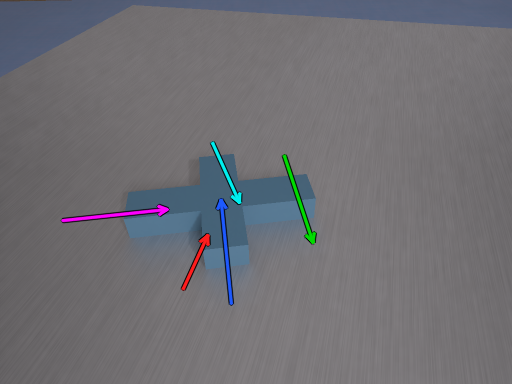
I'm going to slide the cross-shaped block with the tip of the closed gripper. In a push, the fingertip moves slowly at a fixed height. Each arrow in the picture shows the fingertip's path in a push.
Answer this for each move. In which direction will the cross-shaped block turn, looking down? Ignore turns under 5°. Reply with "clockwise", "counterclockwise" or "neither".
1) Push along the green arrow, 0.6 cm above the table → clockwise
